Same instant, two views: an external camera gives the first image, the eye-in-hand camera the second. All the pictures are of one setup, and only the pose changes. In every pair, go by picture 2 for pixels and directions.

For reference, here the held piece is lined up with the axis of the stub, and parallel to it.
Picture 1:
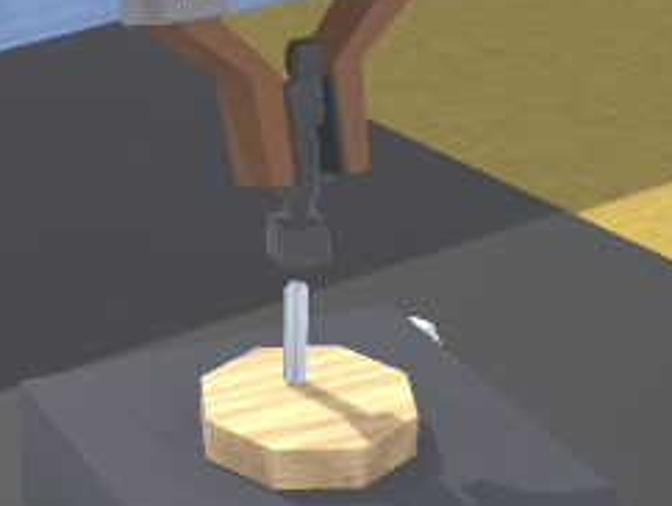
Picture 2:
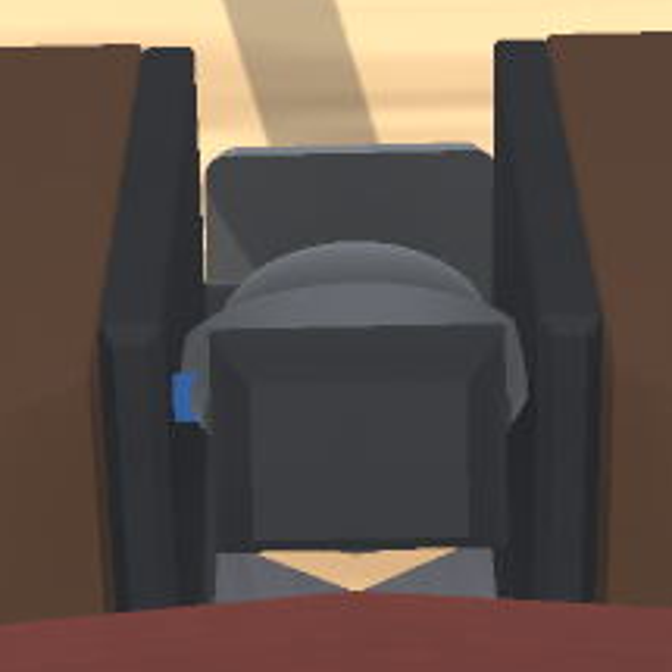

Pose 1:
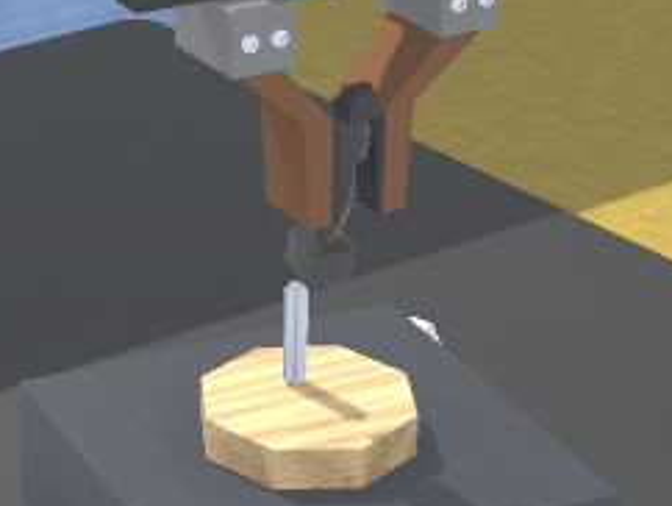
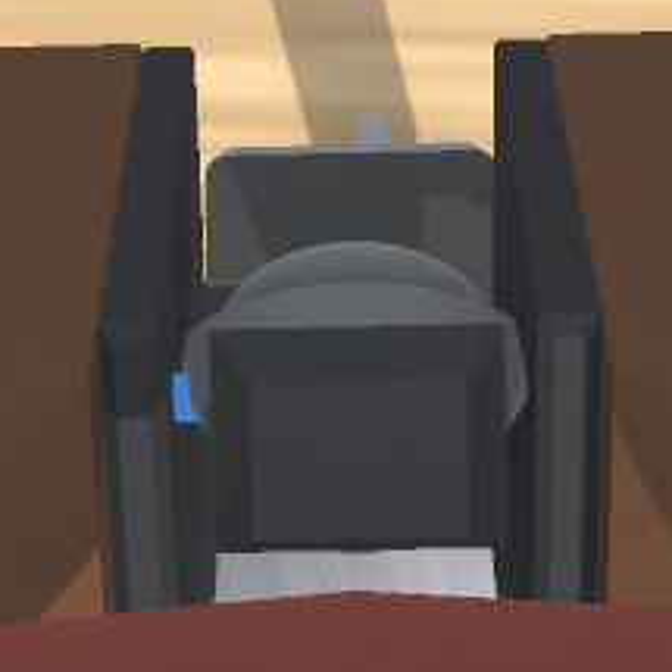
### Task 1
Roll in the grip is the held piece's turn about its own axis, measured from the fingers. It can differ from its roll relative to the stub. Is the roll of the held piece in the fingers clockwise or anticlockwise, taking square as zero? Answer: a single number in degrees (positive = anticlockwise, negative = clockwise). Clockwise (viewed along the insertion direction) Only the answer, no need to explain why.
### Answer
0.0
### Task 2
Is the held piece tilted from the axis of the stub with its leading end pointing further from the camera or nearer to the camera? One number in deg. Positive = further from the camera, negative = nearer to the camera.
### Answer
17.9
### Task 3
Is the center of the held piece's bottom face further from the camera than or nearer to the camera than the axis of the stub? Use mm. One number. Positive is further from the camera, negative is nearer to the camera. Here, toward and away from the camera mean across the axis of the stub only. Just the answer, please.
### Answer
-7.3
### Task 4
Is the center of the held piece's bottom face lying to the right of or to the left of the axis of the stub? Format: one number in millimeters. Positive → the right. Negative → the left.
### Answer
-1.0
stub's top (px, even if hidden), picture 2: [375, 361]

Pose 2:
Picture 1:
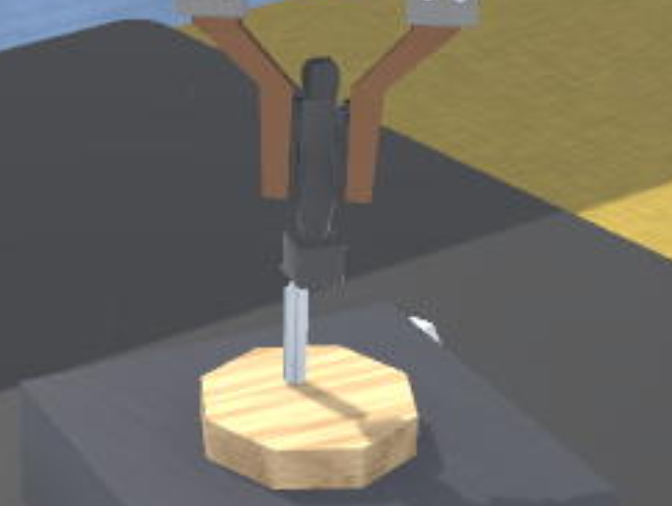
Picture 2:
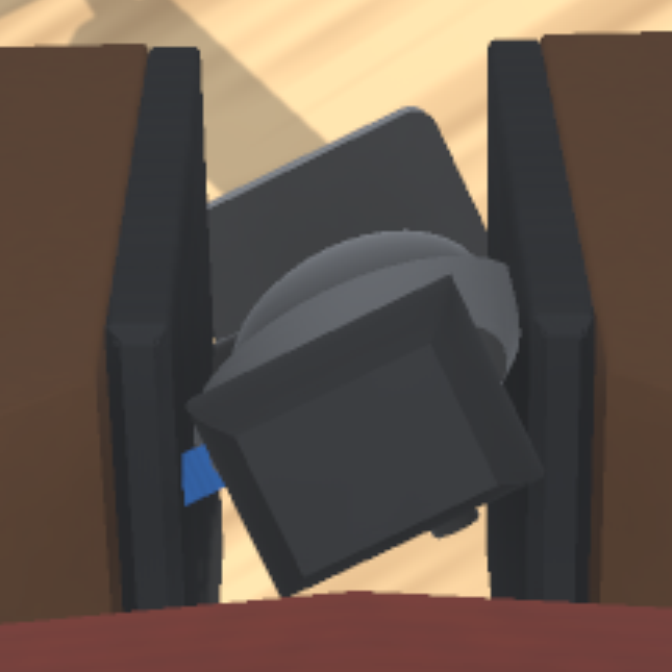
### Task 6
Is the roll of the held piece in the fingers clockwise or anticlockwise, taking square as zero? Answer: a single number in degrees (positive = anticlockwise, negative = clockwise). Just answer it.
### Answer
24.6
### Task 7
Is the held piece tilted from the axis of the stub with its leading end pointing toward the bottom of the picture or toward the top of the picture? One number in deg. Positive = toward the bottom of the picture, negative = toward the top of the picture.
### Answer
0.0
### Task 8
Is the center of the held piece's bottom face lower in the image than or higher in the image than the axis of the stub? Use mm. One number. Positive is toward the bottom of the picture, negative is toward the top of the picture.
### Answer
-3.9
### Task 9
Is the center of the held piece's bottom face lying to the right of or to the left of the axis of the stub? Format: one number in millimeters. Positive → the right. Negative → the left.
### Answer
-4.2
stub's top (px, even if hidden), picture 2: [441, 353]

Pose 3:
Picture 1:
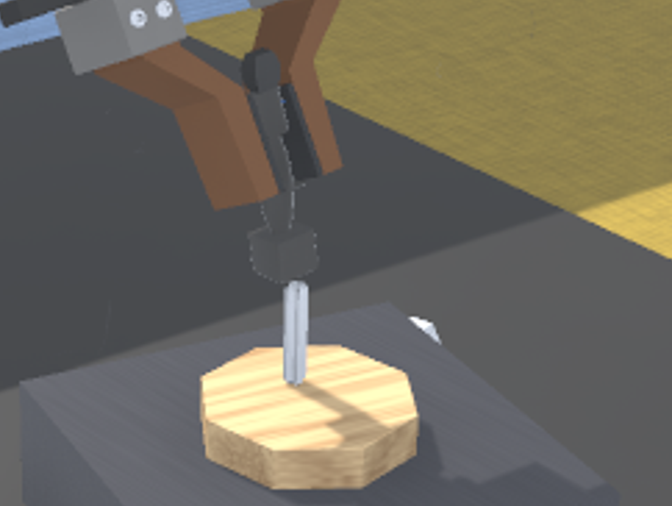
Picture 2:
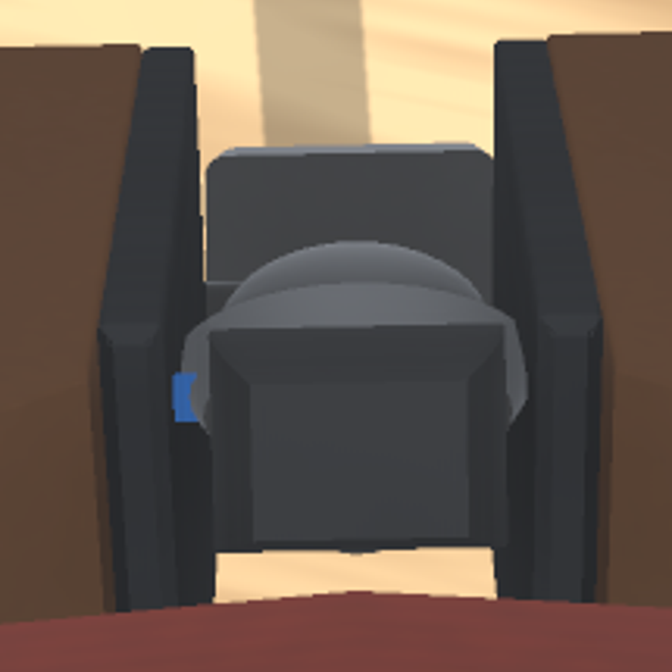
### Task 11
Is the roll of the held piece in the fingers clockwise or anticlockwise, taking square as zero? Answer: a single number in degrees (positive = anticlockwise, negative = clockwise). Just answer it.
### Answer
0.0
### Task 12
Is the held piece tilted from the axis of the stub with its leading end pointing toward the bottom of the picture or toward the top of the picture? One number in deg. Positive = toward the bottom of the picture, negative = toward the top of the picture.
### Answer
-7.3
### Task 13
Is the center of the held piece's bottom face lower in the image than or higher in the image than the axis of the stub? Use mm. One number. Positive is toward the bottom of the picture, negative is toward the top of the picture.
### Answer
0.0
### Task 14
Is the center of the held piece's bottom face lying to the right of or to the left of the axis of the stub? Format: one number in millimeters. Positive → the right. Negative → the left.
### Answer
3.9
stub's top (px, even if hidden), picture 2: [280, 284]

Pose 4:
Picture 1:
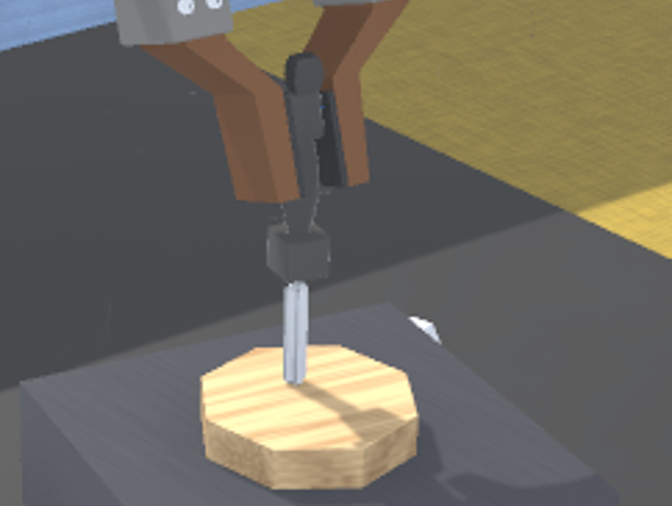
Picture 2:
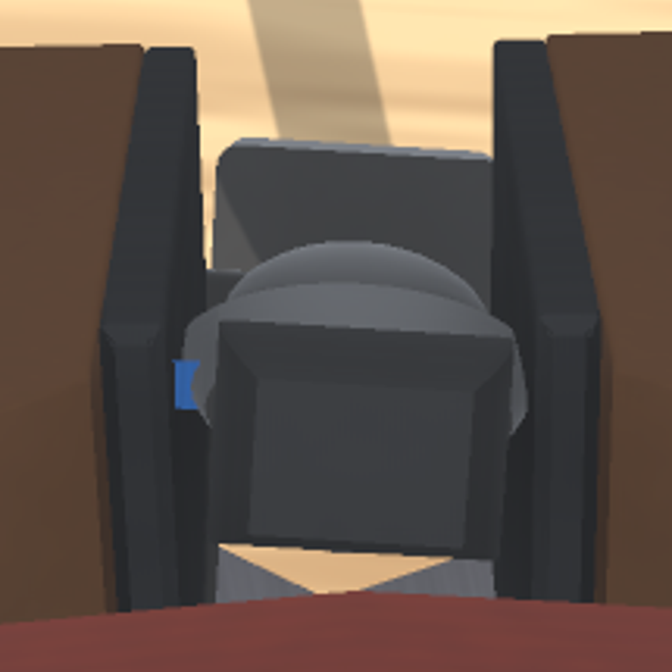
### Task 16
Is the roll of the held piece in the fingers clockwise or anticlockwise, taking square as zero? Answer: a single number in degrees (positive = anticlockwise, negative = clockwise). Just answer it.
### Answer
-4.8
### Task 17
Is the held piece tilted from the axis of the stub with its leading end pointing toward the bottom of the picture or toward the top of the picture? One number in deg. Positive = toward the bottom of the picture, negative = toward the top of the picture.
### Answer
0.0
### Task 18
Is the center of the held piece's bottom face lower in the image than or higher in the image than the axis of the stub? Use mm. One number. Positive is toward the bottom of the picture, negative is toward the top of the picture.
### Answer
0.1
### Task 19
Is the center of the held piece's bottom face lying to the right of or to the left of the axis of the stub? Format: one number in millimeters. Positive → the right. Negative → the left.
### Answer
-0.2
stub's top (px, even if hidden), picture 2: [357, 269]

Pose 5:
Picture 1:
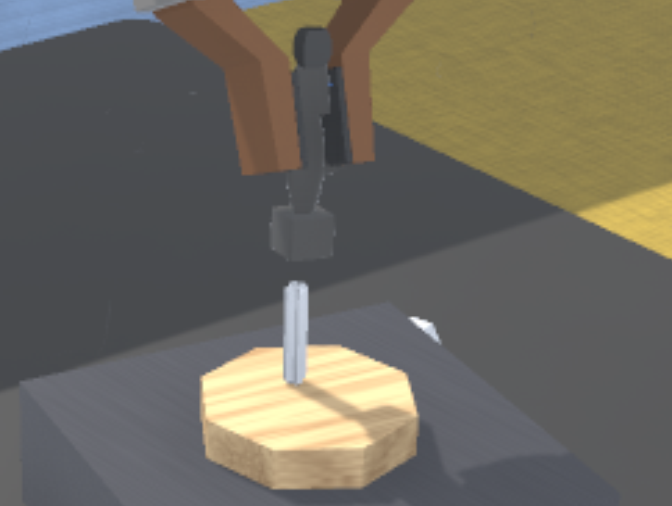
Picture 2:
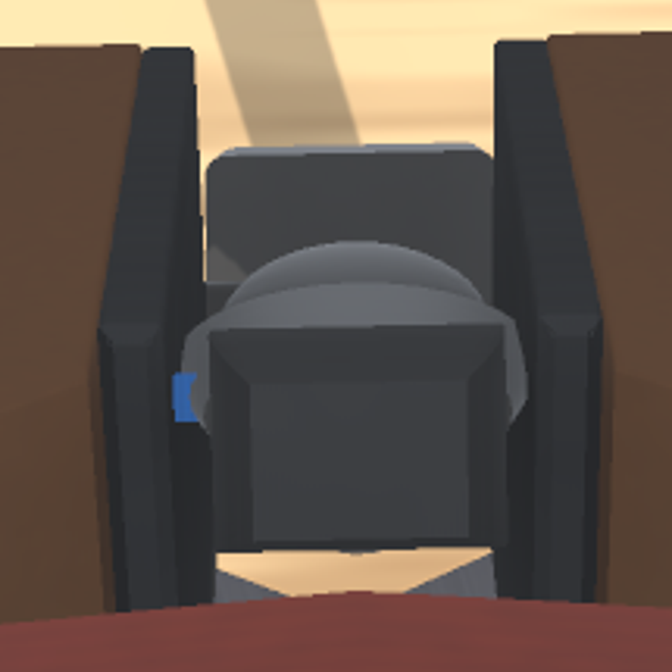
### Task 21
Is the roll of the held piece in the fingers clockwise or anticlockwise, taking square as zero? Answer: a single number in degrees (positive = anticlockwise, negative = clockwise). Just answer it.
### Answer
0.0
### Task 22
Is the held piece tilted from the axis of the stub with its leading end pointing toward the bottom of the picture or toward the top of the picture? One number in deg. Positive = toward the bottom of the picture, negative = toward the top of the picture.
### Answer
-5.8
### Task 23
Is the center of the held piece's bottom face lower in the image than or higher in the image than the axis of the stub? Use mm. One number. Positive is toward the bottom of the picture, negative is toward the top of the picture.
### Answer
2.6
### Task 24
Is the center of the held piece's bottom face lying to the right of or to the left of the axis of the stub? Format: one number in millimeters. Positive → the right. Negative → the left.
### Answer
-2.2
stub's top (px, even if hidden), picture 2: [385, 231]
